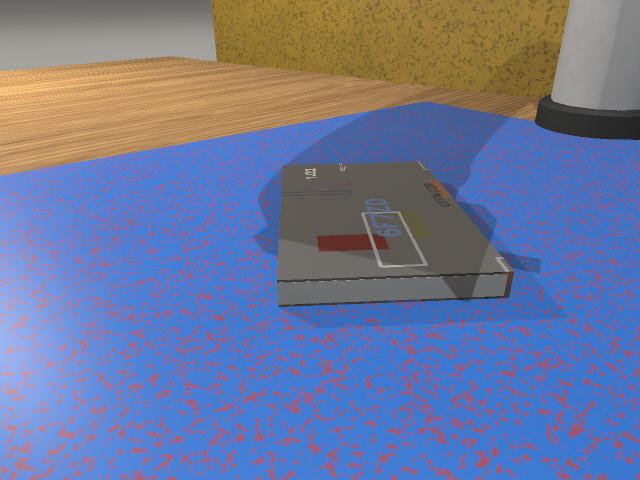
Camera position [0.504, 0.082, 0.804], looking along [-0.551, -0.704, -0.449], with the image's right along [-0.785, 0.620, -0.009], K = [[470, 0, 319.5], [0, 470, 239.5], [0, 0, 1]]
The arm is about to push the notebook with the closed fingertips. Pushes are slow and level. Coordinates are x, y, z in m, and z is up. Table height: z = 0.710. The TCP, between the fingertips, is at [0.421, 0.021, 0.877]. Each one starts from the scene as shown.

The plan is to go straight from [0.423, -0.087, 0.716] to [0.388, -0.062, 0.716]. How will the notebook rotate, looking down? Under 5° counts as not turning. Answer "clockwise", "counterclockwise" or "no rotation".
counterclockwise

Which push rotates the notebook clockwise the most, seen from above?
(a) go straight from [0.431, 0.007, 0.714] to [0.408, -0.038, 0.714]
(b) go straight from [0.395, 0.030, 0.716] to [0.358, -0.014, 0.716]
(a)
